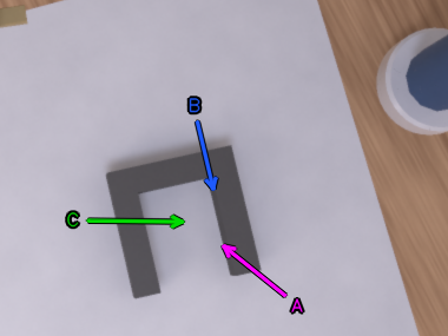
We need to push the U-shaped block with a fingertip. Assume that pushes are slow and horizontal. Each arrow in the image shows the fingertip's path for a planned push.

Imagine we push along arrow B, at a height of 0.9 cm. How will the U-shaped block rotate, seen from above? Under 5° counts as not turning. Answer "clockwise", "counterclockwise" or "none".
clockwise
